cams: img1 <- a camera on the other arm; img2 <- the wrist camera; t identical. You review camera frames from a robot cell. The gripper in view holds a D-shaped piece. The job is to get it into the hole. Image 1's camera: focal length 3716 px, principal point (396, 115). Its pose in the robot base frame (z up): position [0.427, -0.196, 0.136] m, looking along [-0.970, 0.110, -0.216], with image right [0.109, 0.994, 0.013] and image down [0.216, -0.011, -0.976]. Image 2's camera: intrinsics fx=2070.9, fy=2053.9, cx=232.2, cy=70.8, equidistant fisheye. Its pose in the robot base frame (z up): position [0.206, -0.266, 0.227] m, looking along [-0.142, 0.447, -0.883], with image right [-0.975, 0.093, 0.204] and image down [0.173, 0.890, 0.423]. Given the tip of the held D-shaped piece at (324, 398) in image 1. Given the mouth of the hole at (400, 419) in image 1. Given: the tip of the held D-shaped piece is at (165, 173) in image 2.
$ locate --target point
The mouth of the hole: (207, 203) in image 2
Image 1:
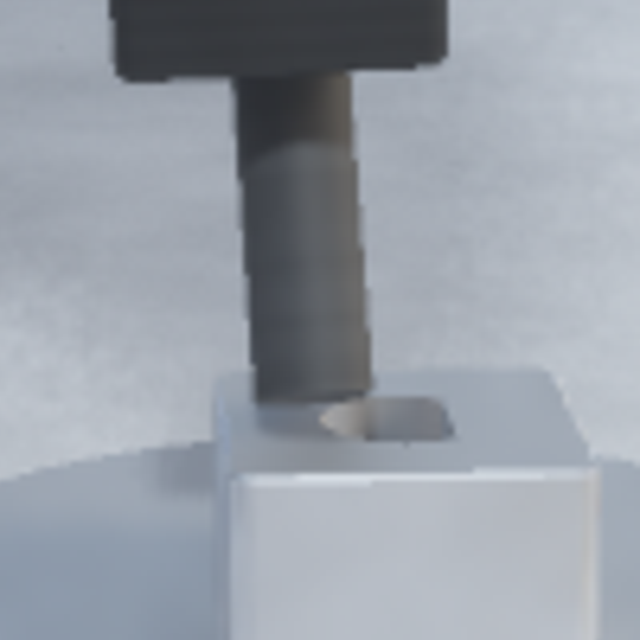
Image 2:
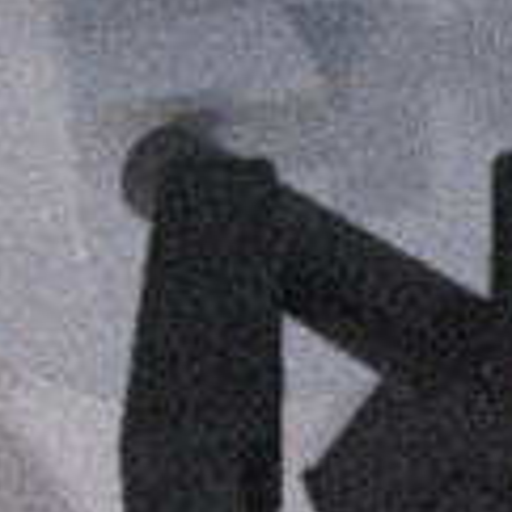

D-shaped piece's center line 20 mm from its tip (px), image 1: (303, 106)
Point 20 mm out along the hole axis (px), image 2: (252, 313)
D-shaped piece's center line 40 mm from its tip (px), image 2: (436, 340)
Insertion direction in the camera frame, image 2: [-0.20, -0.42, 0.88]
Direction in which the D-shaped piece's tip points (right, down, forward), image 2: [-0.55, -0.29, 0.79]
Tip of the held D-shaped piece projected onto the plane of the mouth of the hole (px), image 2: (159, 159)
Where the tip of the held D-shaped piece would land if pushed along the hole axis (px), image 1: (324, 438)
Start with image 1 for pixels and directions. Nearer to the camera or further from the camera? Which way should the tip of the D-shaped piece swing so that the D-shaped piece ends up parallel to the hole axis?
Further
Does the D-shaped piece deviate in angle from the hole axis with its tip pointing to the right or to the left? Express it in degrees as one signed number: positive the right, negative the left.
+5
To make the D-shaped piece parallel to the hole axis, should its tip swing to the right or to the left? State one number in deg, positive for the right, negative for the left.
-5
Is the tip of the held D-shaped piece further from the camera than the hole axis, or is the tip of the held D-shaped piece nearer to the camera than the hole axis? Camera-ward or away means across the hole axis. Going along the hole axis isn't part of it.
Nearer
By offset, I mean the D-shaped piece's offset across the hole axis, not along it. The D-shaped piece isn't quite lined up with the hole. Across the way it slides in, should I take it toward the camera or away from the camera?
away
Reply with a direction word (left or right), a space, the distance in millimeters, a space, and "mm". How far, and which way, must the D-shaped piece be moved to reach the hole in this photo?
right 5 mm
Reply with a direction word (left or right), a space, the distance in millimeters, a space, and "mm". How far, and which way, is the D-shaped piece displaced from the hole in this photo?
left 5 mm
